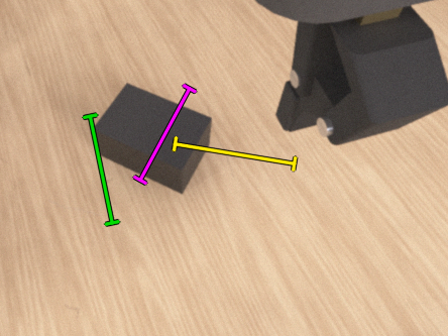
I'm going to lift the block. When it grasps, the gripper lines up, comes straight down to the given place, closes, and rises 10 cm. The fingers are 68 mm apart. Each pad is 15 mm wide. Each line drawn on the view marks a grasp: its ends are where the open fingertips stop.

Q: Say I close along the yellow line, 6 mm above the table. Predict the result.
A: A finger hits the block on the way in.
